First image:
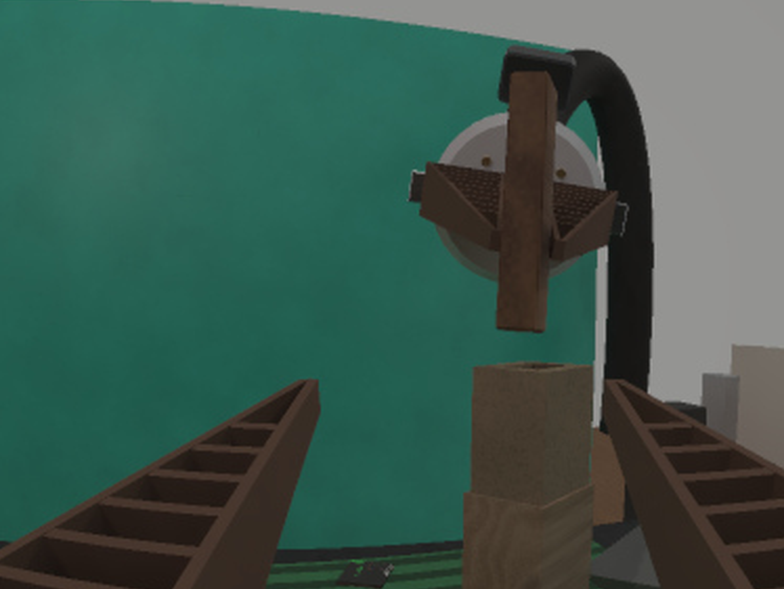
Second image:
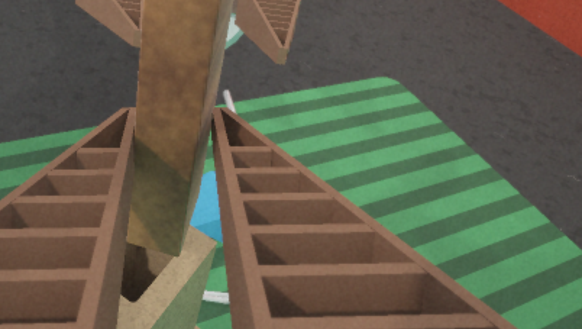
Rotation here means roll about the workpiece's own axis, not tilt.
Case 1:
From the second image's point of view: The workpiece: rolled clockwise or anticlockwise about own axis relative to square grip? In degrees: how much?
16.2 degrees clockwise
